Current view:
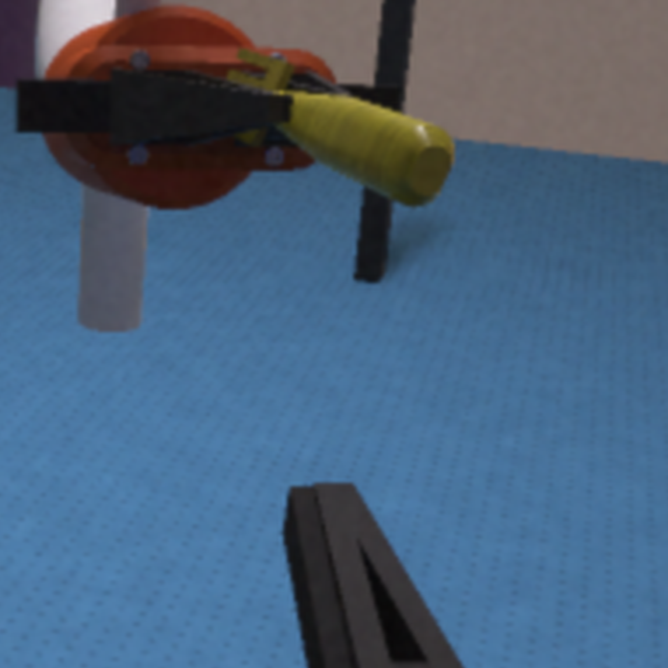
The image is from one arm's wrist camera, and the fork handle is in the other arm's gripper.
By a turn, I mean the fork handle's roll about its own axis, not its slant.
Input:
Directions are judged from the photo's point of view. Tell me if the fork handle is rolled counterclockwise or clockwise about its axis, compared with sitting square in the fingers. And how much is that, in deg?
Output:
clockwise, 21 degrees

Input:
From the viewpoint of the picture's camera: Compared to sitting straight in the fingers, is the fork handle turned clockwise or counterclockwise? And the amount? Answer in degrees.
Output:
clockwise, 21 degrees
